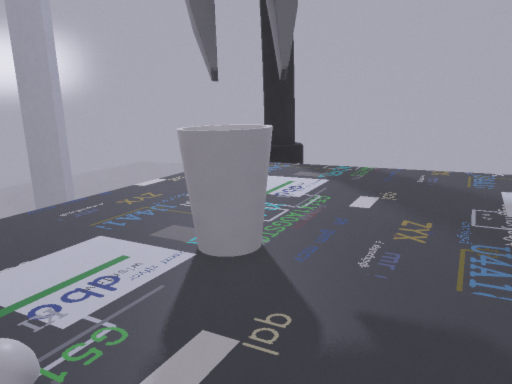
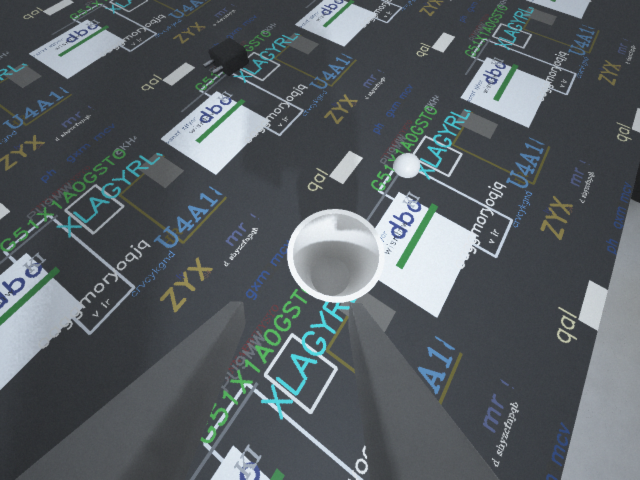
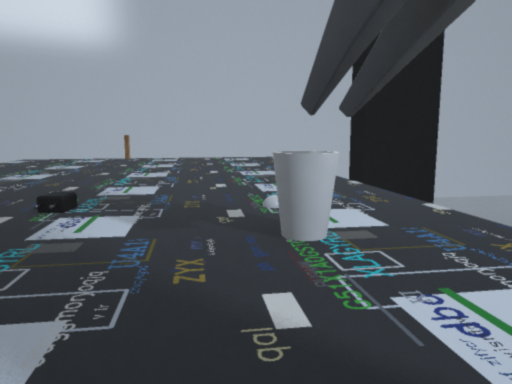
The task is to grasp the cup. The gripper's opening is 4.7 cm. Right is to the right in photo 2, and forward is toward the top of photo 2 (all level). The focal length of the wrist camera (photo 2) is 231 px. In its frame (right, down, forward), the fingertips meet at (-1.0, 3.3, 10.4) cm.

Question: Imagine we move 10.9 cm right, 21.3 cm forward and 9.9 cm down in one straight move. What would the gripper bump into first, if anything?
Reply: The cup

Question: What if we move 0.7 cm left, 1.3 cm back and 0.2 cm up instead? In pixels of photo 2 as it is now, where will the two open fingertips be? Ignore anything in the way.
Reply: (222, 344) and (334, 345)

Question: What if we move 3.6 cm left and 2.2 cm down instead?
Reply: (189, 314) and (277, 315)
